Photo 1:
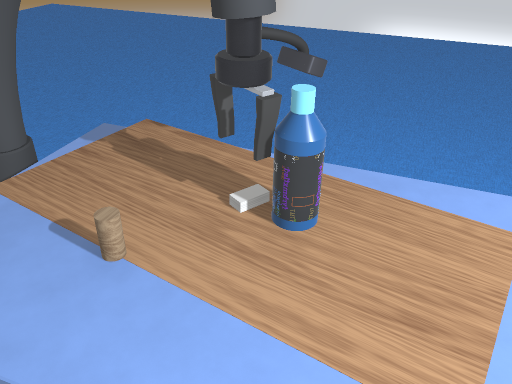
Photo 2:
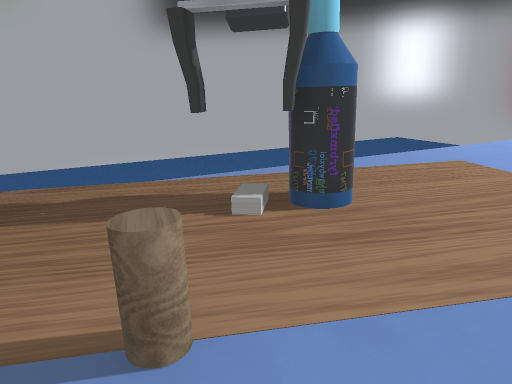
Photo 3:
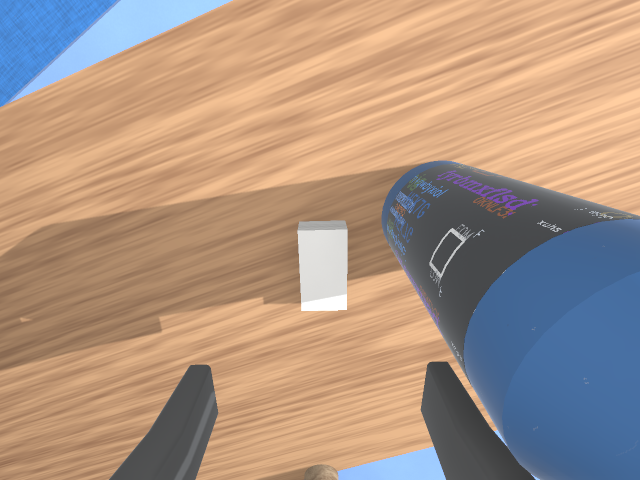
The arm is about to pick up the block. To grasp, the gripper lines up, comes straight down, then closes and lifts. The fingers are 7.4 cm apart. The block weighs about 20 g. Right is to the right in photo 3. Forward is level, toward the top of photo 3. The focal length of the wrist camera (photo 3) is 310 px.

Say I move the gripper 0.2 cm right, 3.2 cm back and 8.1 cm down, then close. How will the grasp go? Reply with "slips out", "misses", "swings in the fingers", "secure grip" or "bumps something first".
misses

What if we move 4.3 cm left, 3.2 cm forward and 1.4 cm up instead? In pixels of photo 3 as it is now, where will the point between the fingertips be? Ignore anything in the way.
[160, 343]

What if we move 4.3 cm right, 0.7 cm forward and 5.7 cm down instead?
[401, 290]

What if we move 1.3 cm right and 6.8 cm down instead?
[341, 291]

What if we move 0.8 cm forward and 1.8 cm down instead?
[319, 337]

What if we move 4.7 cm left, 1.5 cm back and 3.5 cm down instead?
[218, 355]

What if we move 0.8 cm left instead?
[298, 390]
